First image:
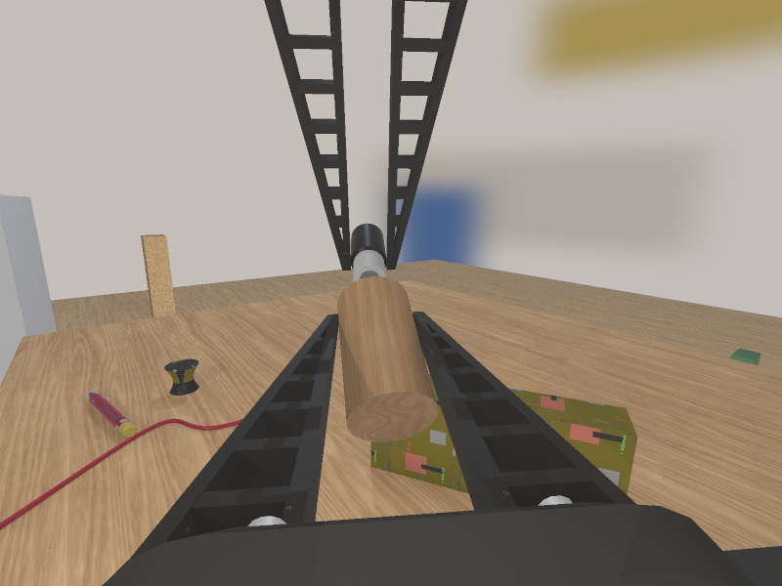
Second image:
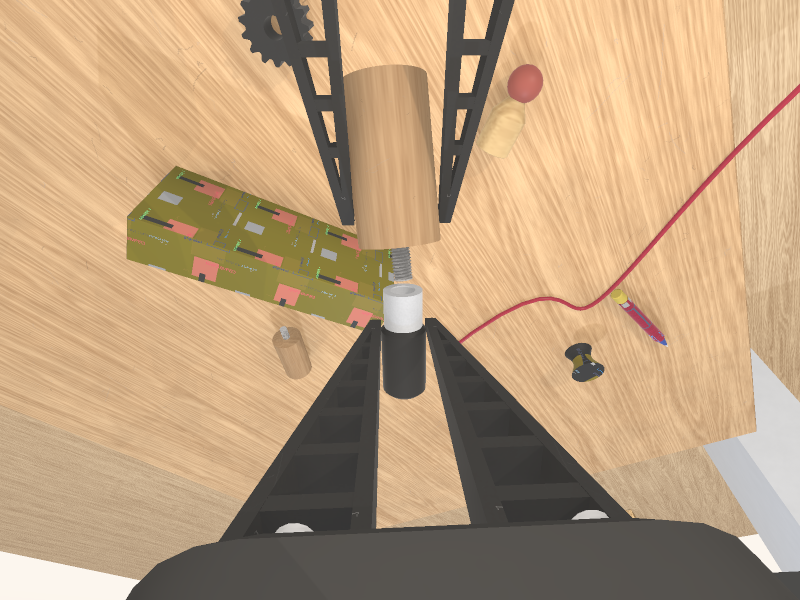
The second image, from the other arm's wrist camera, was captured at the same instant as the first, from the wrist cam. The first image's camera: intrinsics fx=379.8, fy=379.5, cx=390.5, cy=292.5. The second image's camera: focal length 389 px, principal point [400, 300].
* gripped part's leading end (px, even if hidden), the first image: [369, 283]
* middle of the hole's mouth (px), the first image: [369, 279]
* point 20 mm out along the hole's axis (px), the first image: [371, 302]
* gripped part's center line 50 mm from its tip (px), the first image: [383, 365]
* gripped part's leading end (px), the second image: [403, 279]
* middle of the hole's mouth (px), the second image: [402, 289]
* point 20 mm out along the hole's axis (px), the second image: [401, 241]
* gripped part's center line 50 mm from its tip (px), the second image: [389, 148]
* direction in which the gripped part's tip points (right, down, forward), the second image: [0.10, 0.96, 0.24]
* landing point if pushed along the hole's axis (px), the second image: [403, 290]
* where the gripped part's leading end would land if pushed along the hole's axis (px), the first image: [369, 278]
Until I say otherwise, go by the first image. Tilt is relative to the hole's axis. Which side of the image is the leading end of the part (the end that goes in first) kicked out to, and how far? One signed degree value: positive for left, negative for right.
4.3°
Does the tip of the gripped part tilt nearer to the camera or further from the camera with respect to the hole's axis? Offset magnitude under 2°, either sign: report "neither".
nearer
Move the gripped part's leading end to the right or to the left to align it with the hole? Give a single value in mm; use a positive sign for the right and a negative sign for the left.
0.3
